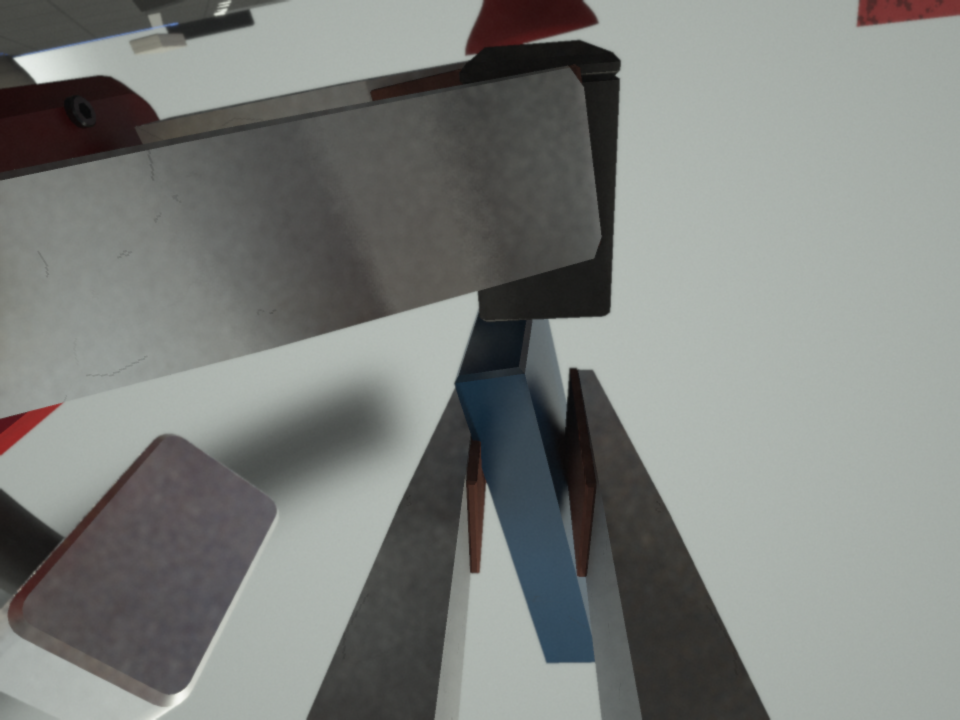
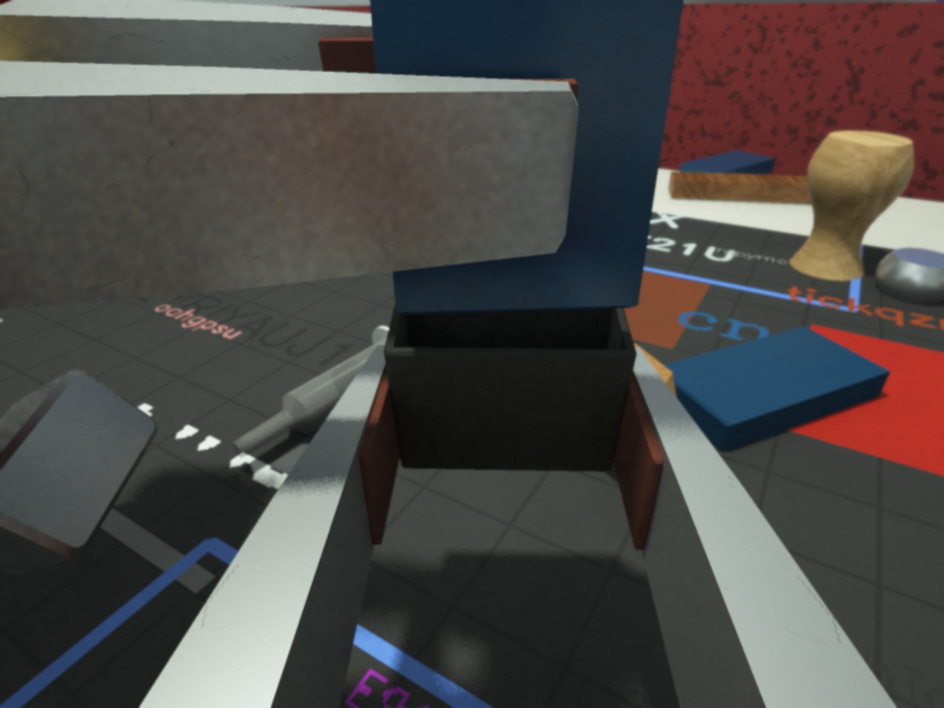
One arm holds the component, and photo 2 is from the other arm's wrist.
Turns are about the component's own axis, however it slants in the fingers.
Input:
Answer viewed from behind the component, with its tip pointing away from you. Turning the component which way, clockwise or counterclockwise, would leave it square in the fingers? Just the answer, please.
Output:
clockwise
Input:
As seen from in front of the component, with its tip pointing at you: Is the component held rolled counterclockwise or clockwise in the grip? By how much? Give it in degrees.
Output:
clockwise, 5°
